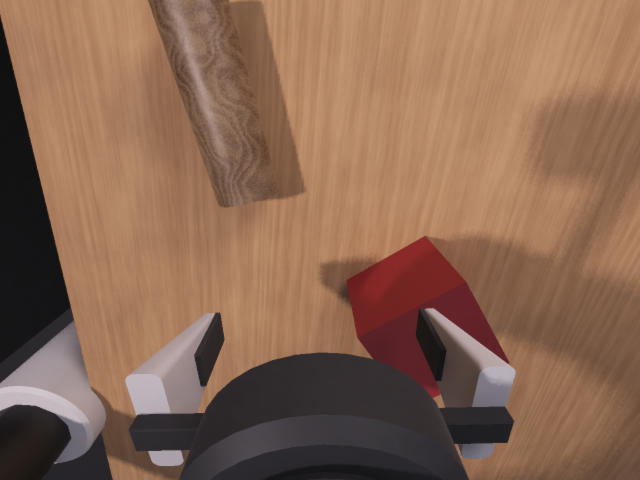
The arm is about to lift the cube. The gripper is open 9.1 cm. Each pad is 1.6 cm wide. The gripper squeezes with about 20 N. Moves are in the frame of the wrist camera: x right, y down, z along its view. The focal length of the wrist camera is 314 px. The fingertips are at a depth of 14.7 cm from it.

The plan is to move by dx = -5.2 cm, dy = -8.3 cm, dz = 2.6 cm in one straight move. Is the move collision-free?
Yes.

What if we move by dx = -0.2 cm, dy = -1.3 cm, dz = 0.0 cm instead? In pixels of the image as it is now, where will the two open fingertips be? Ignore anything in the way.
(218, 297) and (412, 293)

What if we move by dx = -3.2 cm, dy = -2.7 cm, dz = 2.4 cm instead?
(178, 263) and (345, 260)
